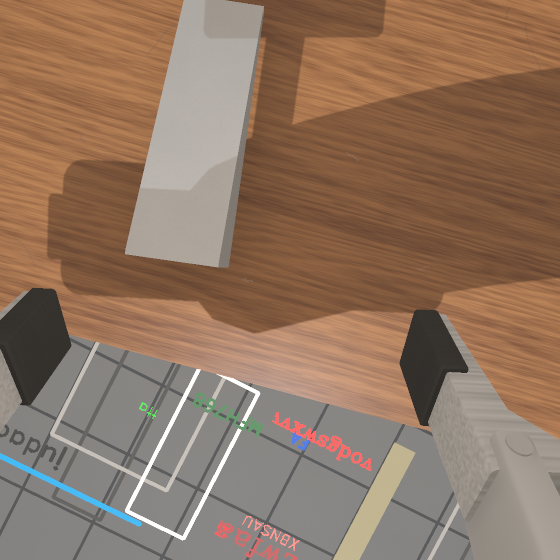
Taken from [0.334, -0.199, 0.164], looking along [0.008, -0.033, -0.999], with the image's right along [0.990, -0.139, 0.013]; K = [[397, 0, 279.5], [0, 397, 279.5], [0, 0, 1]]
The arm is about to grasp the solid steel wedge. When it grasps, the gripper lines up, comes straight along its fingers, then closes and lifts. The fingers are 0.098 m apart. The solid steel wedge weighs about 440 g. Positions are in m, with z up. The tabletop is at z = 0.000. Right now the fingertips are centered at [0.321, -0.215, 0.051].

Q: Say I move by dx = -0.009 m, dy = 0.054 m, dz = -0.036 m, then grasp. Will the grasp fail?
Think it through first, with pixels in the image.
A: Open fingertips: [70, 164] and [333, 180]
Their height above the table: 0.015 m
Way in: clear.
The fingers overlap it by 0.019 m from their tips.
Width at the pads: 0.032 m
Once gripped, the pads press on it head-on.
Weight: about 440 g
Center of mass: [198, 163]
The pads can hold that.
Answer: No.
